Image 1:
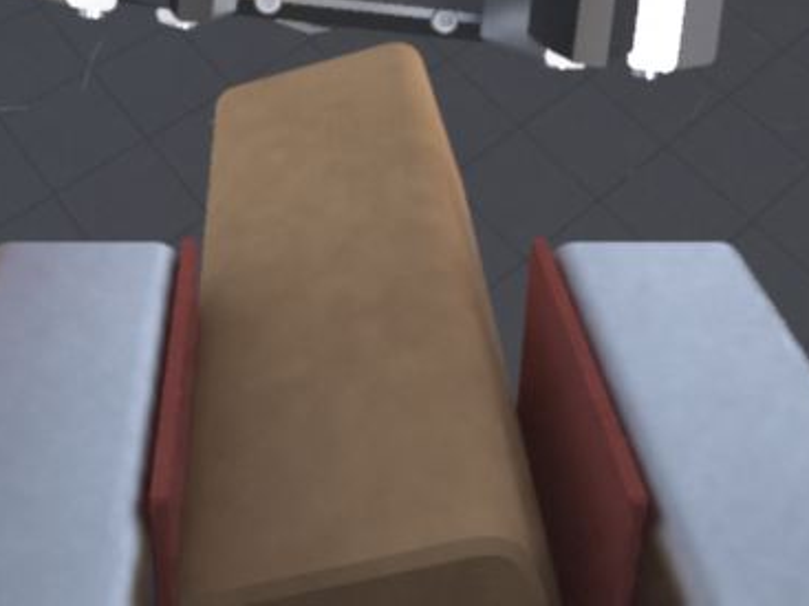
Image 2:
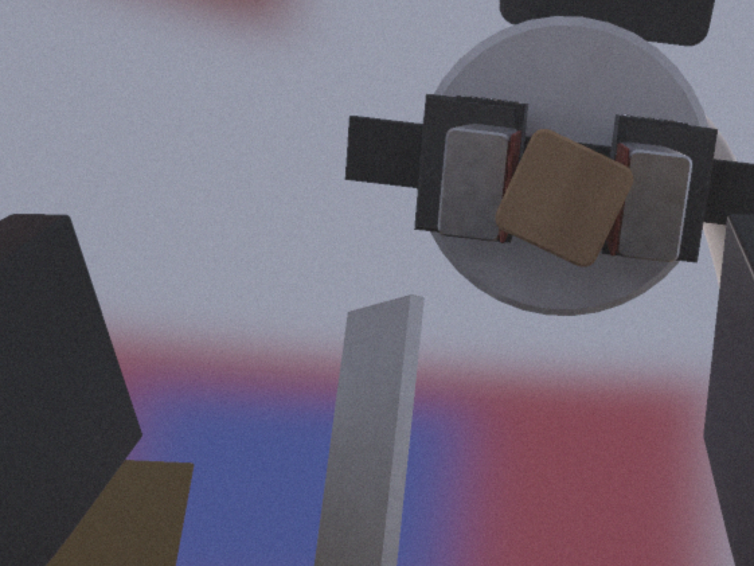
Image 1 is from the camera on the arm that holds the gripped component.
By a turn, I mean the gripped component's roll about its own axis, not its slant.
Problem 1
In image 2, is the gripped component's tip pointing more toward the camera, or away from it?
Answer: toward
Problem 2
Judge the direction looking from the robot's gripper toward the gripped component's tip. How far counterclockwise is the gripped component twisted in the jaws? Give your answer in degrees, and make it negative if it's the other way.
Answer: 19
